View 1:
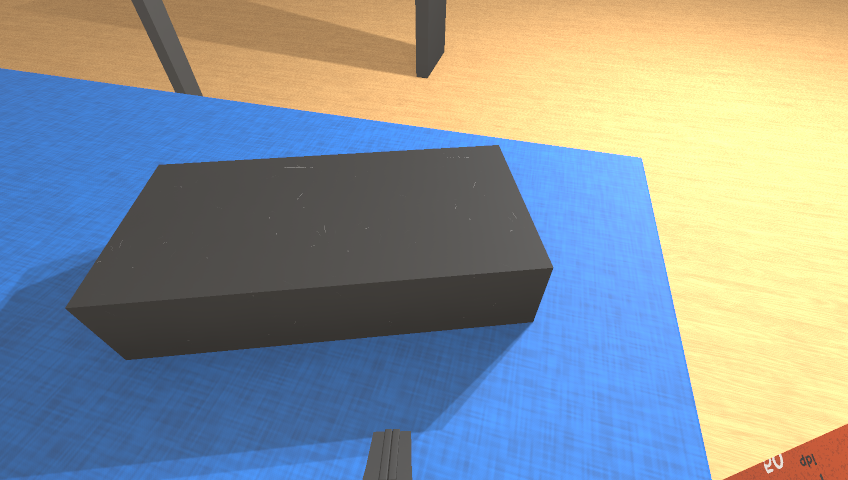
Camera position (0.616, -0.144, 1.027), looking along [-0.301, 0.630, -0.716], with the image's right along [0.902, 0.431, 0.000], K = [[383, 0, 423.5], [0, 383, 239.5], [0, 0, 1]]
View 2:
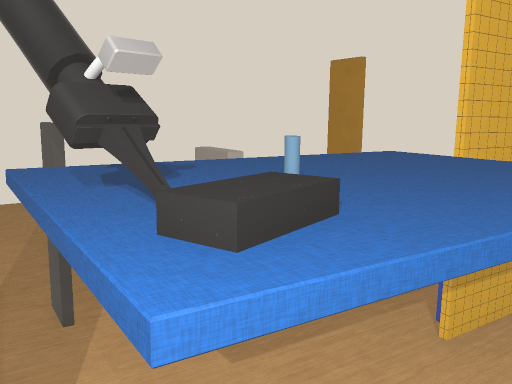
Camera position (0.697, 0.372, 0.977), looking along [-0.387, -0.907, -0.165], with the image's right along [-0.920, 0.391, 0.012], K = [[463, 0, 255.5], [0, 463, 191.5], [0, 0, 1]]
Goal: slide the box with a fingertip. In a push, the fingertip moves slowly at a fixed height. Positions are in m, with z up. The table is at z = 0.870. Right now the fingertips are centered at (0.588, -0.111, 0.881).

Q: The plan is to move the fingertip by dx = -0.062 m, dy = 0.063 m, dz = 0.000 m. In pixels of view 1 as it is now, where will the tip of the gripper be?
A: (345, 263)

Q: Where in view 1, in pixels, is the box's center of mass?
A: (335, 239)

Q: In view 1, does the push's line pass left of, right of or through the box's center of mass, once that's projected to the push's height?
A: Through it

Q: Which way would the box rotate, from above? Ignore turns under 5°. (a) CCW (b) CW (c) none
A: c

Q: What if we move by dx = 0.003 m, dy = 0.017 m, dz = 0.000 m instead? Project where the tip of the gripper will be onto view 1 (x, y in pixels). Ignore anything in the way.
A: (422, 404)

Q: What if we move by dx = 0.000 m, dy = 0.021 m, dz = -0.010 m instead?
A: (419, 401)

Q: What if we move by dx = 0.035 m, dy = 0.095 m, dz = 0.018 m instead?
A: (563, 258)

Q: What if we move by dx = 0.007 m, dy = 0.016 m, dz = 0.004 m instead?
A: (432, 406)

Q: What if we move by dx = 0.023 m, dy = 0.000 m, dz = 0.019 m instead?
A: (456, 461)
